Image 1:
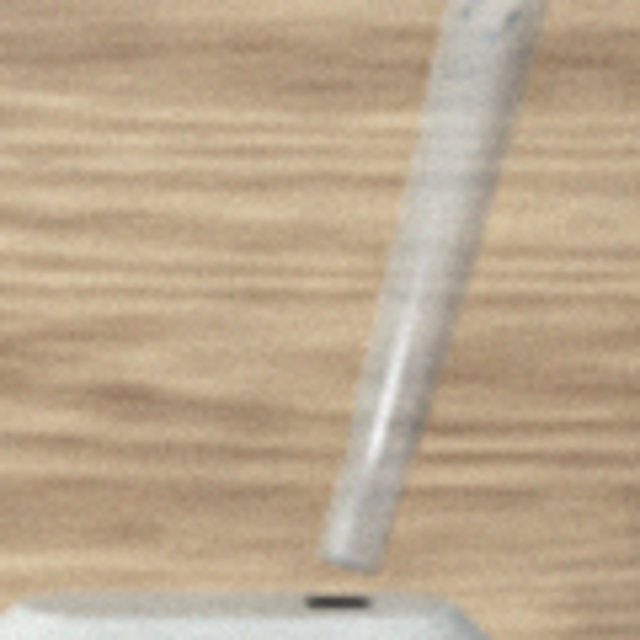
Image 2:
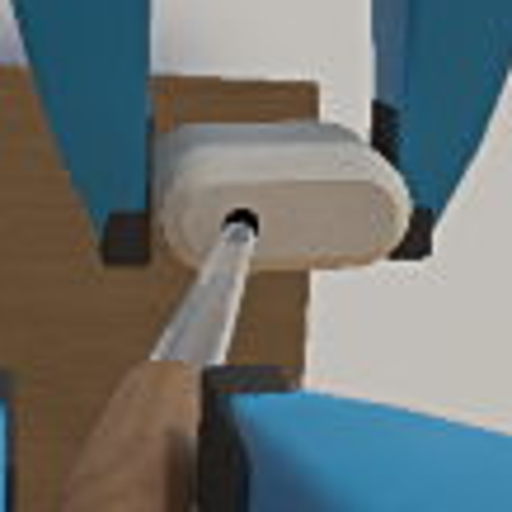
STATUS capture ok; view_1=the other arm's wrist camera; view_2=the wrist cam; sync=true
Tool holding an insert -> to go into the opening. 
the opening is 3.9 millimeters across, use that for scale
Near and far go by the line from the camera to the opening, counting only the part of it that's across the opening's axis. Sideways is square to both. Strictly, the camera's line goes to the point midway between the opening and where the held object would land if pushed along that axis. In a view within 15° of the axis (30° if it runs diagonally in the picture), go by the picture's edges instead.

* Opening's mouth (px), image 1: (338, 602)
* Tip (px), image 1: (347, 564)
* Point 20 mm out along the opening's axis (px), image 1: (342, 248)
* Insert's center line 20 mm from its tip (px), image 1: (441, 226)
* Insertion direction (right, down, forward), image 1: [-0.01, 1.00, -0.06]
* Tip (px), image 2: (238, 238)
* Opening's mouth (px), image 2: (241, 226)
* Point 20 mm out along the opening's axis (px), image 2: (272, 281)
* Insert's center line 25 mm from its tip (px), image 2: (207, 314)
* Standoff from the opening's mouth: 2.0 mm
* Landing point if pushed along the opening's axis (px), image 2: (235, 233)
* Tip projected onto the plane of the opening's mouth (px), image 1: (346, 600)
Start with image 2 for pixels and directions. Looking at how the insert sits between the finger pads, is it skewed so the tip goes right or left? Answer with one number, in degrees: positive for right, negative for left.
15
